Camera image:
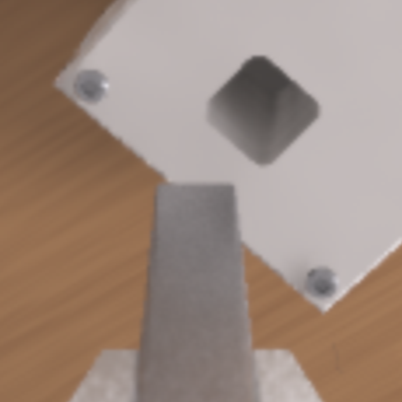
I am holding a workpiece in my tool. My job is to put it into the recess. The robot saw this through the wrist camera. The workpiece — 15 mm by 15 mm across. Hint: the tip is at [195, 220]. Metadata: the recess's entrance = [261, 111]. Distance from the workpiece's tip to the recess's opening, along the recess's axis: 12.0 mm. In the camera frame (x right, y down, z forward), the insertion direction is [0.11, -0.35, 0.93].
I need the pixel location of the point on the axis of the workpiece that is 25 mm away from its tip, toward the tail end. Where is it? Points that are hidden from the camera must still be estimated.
[195, 273]
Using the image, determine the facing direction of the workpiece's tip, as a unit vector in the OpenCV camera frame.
[0.00, -0.27, 0.96]
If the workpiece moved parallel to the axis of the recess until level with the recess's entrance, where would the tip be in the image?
[202, 193]
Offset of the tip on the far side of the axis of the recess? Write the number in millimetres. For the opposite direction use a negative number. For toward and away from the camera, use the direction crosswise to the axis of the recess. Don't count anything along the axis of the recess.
+19
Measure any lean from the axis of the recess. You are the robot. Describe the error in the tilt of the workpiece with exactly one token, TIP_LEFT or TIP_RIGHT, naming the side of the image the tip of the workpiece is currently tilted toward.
TIP_LEFT
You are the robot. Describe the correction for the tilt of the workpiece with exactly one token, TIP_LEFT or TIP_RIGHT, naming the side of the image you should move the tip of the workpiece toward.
TIP_RIGHT
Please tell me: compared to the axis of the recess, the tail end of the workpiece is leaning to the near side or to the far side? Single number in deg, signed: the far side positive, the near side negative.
-6.2
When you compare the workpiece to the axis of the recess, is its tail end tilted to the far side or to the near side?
near side
